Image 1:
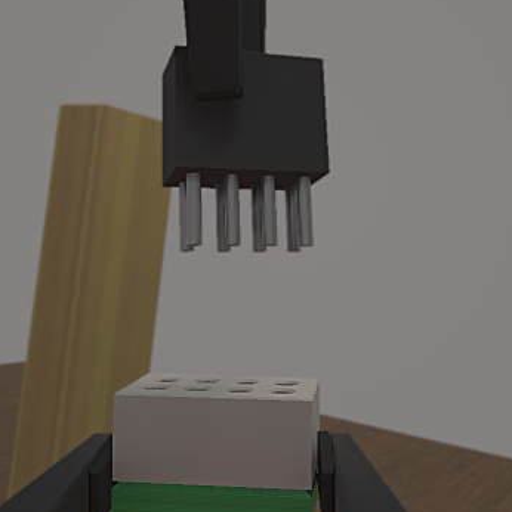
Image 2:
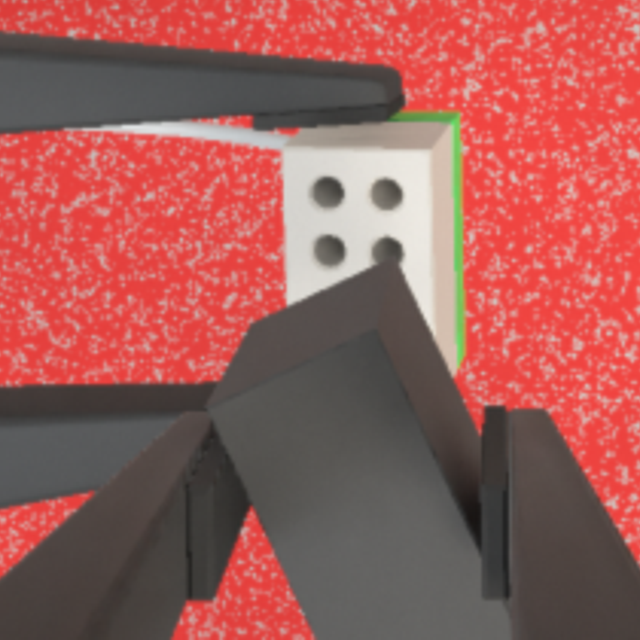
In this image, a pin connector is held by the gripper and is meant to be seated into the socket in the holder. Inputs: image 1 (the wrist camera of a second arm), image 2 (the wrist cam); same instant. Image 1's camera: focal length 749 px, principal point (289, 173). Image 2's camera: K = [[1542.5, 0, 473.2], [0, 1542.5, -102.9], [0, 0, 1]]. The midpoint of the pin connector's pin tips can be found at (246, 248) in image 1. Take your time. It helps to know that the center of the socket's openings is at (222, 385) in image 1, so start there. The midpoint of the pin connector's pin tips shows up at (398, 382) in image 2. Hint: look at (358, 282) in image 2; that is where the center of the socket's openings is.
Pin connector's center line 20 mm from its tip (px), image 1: (244, 157)
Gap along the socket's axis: 26.5 mm
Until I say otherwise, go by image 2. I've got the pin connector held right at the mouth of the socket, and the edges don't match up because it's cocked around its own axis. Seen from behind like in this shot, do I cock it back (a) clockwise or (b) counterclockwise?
a
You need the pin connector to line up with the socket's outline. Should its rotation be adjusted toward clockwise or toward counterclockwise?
It should be adjusted toward clockwise.
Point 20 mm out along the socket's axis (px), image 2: (319, 336)
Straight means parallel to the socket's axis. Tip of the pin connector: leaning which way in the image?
Left
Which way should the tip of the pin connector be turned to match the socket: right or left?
Right
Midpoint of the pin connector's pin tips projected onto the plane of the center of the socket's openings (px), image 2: (440, 303)
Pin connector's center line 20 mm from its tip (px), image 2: (386, 446)
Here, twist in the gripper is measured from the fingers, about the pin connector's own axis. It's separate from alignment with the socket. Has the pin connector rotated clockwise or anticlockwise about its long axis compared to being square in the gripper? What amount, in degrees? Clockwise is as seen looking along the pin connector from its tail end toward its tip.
Anticlockwise, 25°
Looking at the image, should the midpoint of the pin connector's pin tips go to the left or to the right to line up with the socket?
Left
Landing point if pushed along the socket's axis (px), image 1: (244, 375)
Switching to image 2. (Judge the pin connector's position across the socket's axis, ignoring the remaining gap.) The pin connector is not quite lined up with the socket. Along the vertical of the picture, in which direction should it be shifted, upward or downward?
Upward
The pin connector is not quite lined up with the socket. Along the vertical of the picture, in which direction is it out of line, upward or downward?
Downward
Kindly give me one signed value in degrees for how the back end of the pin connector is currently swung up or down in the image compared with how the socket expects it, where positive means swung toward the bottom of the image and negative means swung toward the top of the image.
-4°
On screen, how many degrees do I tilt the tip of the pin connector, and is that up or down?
4°, up
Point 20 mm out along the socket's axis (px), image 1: (224, 281)
